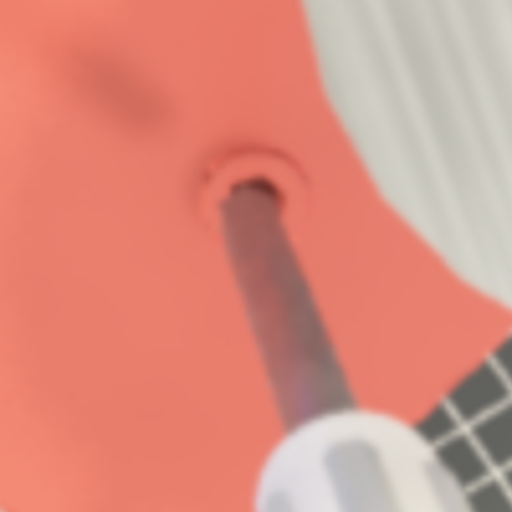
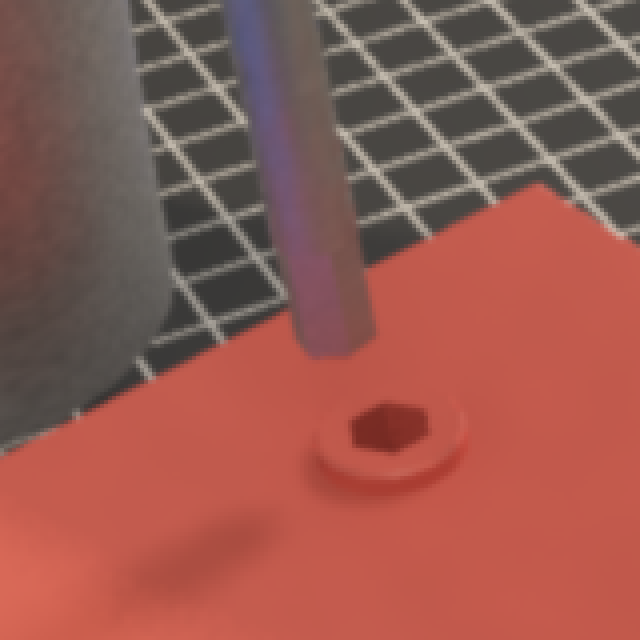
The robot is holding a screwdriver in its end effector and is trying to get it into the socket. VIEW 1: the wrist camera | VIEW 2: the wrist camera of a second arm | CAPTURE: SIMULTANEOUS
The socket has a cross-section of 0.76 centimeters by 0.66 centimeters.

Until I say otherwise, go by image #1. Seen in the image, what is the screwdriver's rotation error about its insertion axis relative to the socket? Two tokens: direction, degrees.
anticlockwise 15
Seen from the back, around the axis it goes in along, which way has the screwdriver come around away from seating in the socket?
Counterclockwise
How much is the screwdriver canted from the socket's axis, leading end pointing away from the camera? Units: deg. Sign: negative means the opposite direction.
3
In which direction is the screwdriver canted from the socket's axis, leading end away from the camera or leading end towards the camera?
Away
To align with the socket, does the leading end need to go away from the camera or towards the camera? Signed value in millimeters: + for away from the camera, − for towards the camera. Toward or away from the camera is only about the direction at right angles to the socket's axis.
3
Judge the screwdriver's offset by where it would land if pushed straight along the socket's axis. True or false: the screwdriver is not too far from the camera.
True
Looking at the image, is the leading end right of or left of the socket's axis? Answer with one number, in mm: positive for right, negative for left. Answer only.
-1
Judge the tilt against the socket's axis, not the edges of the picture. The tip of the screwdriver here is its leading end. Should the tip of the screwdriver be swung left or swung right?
It should be swung right.
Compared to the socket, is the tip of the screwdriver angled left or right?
Left.
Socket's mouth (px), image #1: (256, 204)
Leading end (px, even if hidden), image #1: (246, 213)
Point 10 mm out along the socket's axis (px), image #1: (260, 236)
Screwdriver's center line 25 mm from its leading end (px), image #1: (274, 289)
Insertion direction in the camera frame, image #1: [-0.02, -0.56, 0.83]
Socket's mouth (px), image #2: (389, 427)
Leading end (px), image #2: (337, 341)
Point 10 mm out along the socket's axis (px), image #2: (373, 331)
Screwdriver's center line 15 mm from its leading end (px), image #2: (303, 180)
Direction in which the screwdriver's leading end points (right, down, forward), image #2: [0.11, 0.77, 0.63]
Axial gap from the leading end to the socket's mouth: 10 mm
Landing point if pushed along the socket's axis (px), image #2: (354, 438)
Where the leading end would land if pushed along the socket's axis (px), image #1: (242, 182)
